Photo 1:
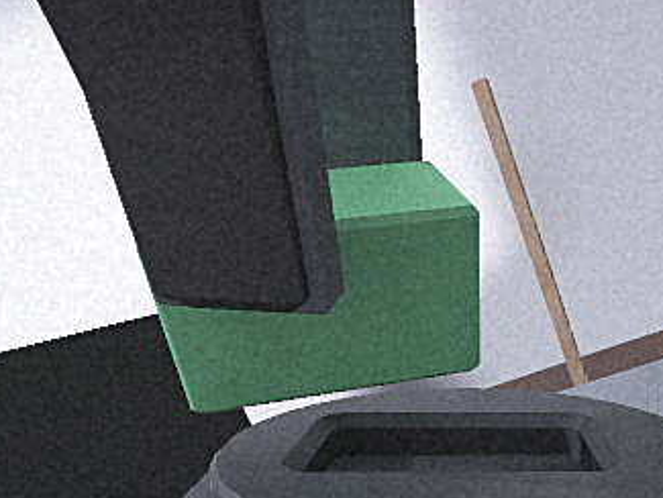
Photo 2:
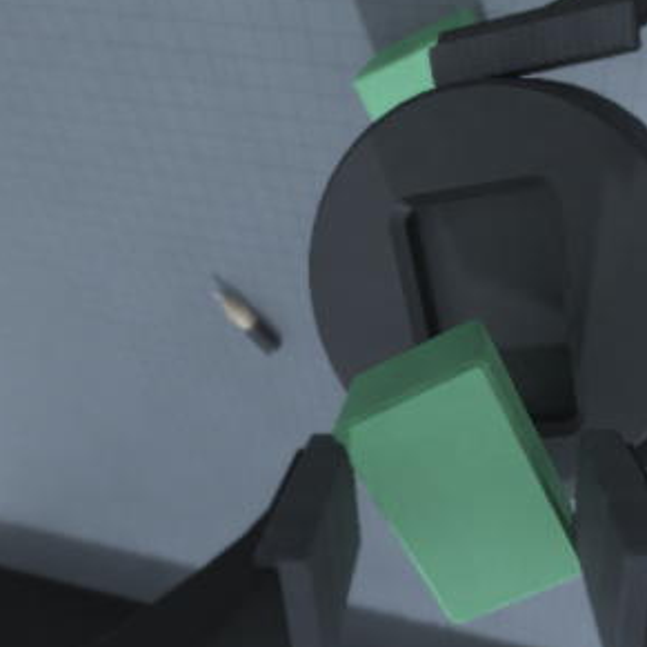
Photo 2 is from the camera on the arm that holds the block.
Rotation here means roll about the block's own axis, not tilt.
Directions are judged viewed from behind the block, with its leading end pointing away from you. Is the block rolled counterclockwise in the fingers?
Yes
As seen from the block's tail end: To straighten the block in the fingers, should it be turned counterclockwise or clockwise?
Clockwise
